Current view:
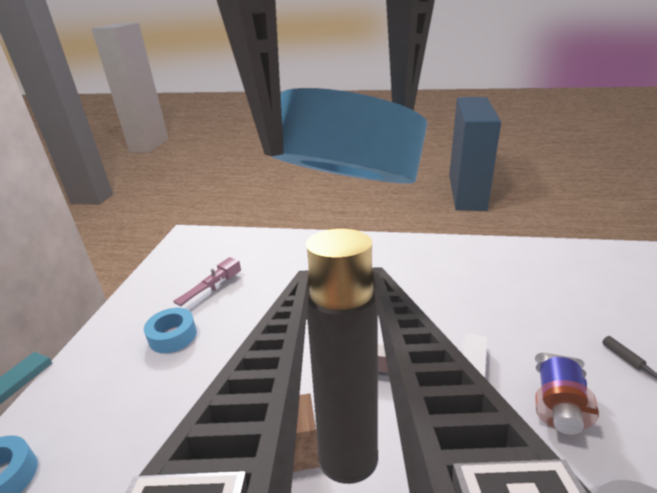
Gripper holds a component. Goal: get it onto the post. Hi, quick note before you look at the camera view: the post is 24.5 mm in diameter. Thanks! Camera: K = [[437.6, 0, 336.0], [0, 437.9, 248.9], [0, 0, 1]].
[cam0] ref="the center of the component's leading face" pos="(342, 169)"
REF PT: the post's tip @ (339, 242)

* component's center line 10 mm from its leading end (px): (347, 140)
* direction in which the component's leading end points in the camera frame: [-0.18, 0.98, 0.09]
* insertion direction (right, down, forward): [0.04, 0.90, 0.43]
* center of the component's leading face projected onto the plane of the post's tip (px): (345, 244)
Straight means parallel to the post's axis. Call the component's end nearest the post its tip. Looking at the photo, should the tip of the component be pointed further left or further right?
It should be pointed further right.
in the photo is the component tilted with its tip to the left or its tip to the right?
left
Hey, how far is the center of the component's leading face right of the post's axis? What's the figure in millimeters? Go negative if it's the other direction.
+2.1
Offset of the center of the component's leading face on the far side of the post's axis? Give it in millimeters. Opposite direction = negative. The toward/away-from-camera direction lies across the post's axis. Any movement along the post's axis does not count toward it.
-2.5
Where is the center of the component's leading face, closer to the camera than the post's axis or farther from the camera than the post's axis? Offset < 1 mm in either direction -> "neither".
closer
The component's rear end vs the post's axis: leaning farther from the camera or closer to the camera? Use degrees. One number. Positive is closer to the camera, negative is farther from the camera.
-20
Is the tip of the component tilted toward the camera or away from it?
toward
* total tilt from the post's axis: 24°
